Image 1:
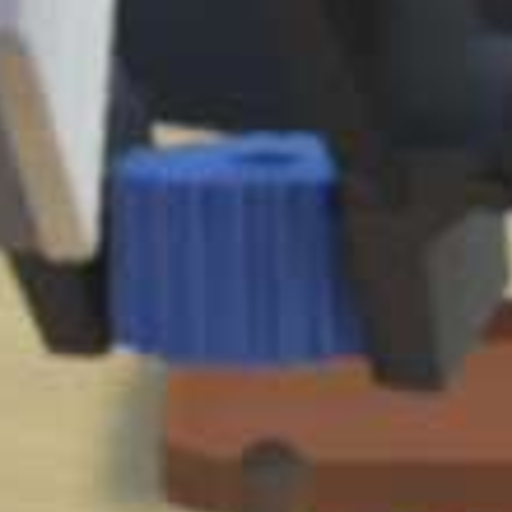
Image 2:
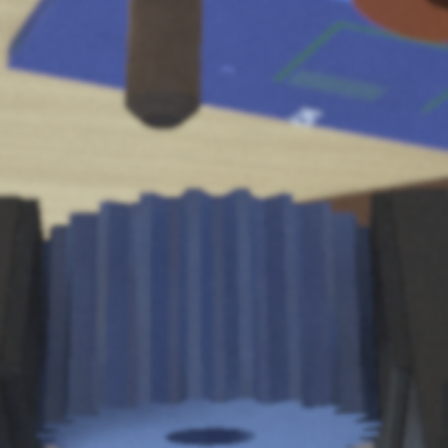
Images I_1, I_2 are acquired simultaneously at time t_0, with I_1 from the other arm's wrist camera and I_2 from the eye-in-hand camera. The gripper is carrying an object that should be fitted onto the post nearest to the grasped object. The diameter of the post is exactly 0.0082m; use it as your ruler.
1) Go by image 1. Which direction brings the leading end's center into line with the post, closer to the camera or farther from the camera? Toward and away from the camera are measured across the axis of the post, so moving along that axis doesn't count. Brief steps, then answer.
Image 1: leading end at x=266, y=332, post at x=271, y=444
Image 2: leading end at x=208, y=245, post at x=162, y=122
Let g be the gap along the axis, d the offset away from image 1's camera, and s the offset to the right in image 1
s ≈ -0.5 mm
In image 1 it looks 12.9 mm out along the axis: 0.96 g + 0.27 d = 12.9
In image 2 it looks 5.4 mm across the axis (right is positive): 0.52 d - 0.85 s = 5.4
Solving: g = 10.7 mm, d = 9.6 mm
Final answer: closer
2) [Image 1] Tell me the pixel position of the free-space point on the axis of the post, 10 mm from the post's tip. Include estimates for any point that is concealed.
x=270, y=358
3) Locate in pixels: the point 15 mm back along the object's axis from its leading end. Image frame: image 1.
x=262, y=205
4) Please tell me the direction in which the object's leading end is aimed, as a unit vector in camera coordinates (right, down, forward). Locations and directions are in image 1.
[0.01, 0.96, 0.27]
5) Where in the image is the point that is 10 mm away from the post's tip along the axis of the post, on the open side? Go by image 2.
x=159, y=212
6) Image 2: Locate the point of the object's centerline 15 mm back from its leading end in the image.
x=209, y=384
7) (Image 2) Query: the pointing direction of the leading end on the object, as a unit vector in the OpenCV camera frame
[-0.02, -0.91, 0.42]
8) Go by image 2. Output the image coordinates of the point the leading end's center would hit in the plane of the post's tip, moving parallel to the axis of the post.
x=210, y=152
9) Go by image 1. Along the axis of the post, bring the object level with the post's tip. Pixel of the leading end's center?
x=266, y=421
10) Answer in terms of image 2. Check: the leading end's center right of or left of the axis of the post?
right
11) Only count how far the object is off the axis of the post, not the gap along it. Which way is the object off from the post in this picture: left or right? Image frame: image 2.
right
